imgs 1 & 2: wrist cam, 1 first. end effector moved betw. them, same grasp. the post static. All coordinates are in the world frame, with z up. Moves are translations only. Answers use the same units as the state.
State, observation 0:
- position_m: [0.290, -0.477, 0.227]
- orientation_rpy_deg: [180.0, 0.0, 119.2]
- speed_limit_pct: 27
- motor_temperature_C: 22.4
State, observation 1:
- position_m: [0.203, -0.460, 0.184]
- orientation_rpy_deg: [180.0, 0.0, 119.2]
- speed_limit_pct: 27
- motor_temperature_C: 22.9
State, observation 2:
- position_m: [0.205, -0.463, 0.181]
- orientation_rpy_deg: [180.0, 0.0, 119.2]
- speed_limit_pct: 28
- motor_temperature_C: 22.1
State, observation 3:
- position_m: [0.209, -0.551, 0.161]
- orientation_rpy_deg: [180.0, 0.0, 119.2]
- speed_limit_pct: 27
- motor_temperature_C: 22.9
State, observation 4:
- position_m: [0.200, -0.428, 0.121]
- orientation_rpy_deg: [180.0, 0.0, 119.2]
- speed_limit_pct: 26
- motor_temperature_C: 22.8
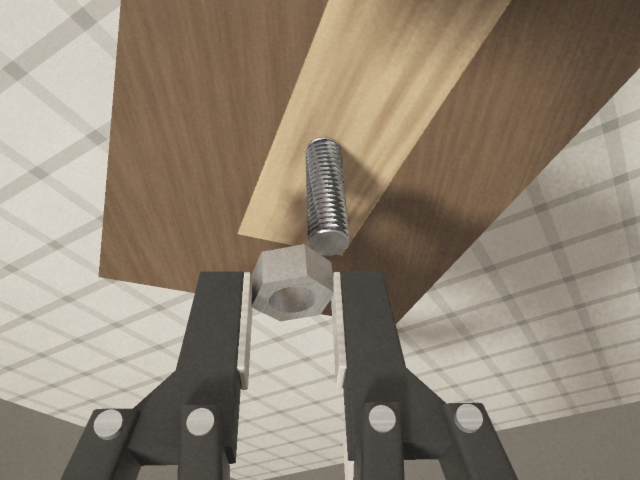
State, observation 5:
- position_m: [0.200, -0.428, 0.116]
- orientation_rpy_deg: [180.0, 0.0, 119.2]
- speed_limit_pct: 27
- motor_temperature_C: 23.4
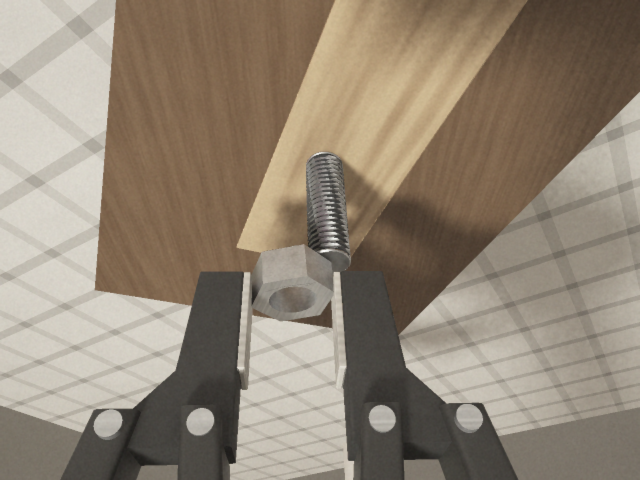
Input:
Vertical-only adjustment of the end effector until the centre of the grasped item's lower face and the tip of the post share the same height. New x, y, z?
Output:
[0.200, -0.428, 0.115]
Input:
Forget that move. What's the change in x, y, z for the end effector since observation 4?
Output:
[0.000, 0.000, -0.005]
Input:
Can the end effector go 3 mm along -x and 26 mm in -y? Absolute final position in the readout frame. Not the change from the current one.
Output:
[0.197, -0.454, 0.116]
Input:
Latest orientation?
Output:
[180.0, 0.0, 119.2]
